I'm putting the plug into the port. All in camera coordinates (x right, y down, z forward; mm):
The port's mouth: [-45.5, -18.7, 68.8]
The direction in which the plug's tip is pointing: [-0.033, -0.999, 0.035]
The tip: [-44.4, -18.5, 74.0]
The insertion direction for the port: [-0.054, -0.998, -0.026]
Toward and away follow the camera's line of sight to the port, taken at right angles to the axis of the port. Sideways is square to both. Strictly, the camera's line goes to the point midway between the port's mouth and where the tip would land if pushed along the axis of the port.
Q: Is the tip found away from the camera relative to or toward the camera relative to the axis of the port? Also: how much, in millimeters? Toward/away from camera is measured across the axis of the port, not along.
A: Away, 3.8 mm

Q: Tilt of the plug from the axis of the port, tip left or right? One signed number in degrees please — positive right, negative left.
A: +3

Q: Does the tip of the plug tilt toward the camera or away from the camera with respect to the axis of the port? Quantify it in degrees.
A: Away, 2°

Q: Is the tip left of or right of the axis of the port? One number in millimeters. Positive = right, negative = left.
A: +3.6
